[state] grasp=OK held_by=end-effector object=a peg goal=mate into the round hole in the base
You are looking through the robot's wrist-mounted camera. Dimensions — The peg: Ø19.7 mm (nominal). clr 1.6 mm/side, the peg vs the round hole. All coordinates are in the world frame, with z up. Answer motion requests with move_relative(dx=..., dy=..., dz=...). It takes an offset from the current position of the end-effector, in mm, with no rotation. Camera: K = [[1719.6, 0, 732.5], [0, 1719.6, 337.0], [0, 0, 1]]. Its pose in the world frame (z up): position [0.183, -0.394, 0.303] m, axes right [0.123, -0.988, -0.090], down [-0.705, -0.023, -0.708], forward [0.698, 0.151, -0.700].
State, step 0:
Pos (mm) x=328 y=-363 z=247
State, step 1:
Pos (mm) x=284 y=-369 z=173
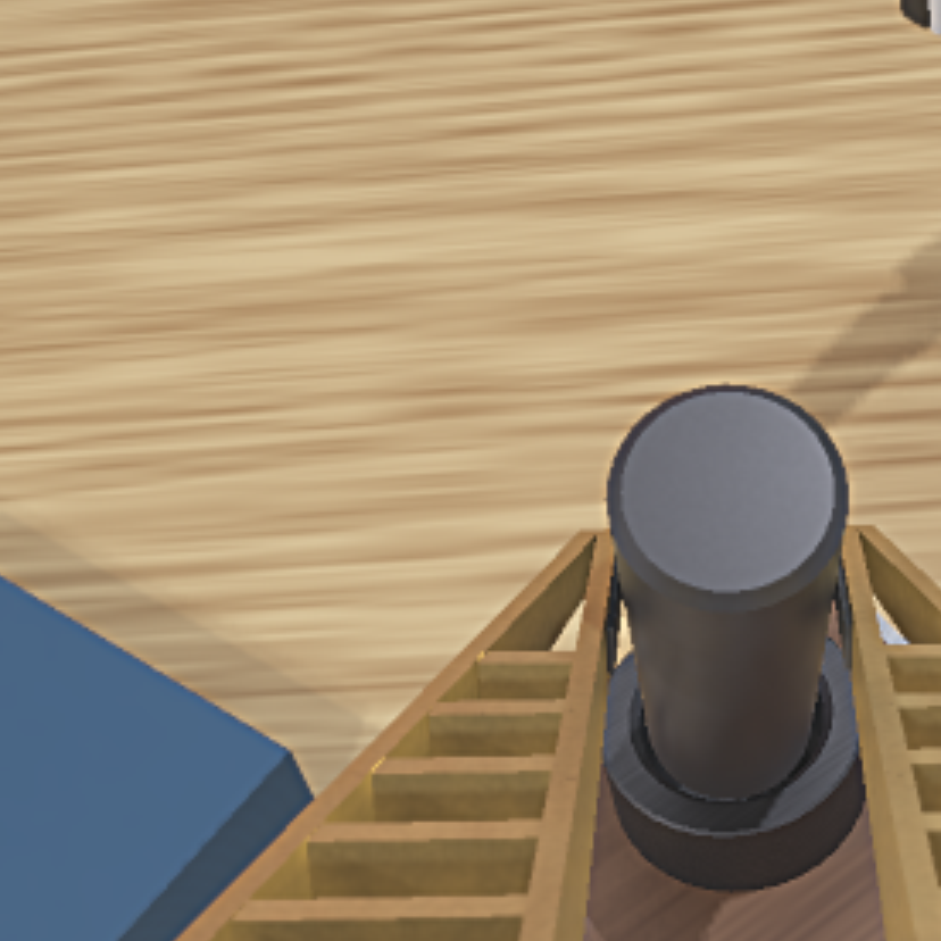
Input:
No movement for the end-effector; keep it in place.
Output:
move_relative(dx=0, dy=0, dz=0)
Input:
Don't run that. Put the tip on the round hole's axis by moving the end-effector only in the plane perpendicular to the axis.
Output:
move_relative(dx=4, dy=1, dz=0)
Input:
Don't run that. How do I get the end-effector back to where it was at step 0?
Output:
move_relative(dx=44, dy=6, dz=74)
